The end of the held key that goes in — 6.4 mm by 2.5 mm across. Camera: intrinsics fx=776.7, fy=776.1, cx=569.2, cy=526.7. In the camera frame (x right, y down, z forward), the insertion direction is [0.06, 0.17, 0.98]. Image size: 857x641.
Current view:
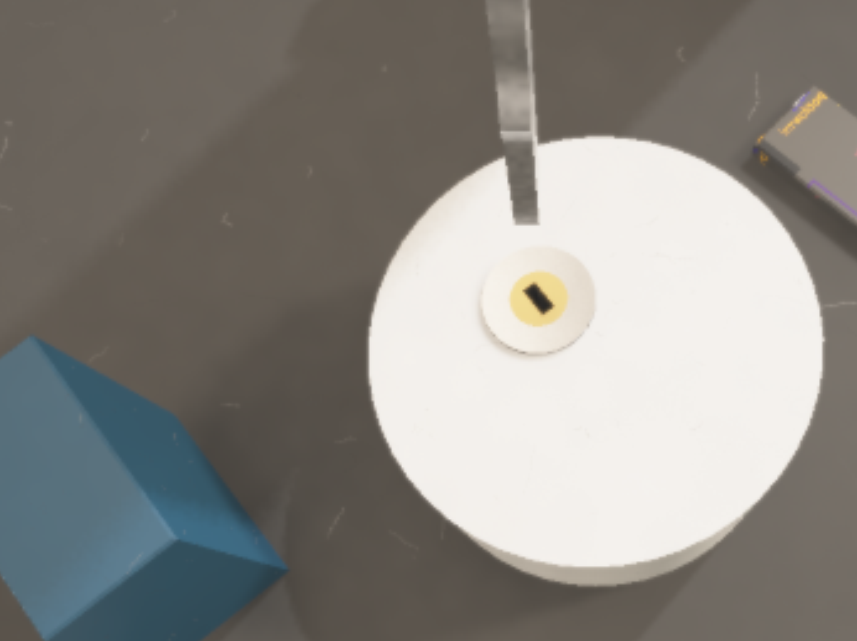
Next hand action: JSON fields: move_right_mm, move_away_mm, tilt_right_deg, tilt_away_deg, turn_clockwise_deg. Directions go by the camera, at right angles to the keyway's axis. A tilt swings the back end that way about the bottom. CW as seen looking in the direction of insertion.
{"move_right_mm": -0.8, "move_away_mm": 31.2, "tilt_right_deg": -4, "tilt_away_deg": -2, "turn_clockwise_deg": -37}
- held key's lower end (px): [527, 216]
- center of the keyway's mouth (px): [538, 298]
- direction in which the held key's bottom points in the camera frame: [0.00, 0.22, 0.98]
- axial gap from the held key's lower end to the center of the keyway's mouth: 79.7 mm
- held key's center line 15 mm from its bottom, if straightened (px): [506, 115]
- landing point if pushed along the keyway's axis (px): [571, 437]
